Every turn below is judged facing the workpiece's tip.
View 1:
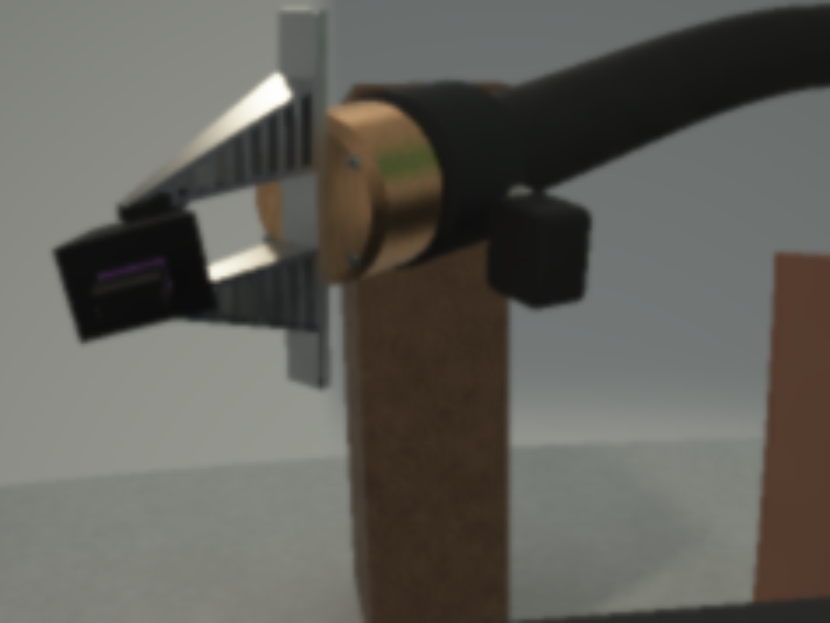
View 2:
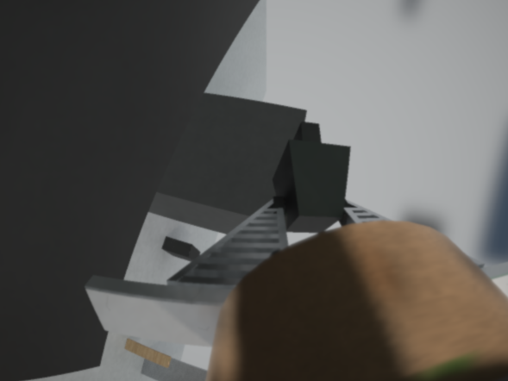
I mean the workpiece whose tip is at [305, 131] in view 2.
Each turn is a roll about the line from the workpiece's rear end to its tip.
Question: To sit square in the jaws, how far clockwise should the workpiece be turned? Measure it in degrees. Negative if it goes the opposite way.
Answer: 9
